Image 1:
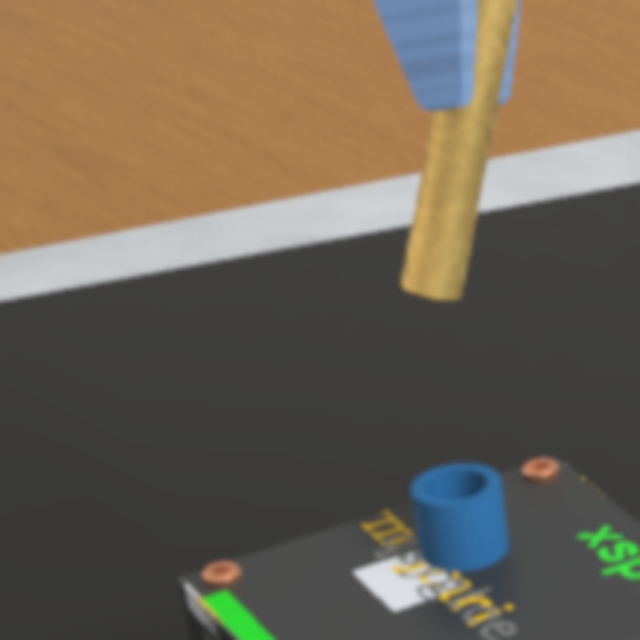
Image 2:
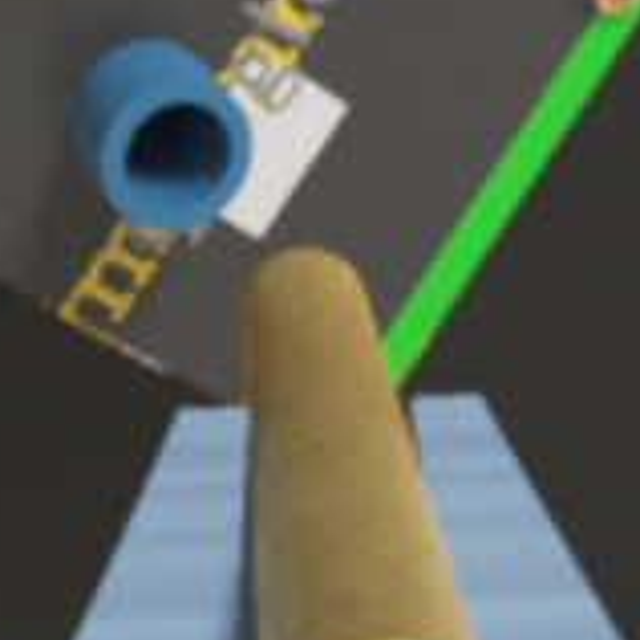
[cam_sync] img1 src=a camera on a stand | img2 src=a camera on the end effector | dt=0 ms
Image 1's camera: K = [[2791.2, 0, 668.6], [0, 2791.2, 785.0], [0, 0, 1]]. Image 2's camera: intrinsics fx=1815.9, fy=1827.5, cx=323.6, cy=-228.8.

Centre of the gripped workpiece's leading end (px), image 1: [430, 293]
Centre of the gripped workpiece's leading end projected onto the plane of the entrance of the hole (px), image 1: [455, 484]
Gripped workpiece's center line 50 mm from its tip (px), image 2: [356, 599]
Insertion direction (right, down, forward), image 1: [0.07, 0.83, 0.55]
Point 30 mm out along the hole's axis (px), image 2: [288, 293]
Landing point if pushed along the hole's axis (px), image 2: [179, 155]
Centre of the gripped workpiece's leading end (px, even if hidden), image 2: [304, 310]
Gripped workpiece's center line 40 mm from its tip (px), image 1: [480, 31]
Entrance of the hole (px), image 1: [456, 484]
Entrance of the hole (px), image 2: [178, 155]
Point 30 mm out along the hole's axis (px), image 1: [433, 311]

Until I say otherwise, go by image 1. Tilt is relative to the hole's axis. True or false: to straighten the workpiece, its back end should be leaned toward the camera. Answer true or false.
true

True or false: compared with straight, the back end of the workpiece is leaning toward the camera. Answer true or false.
false
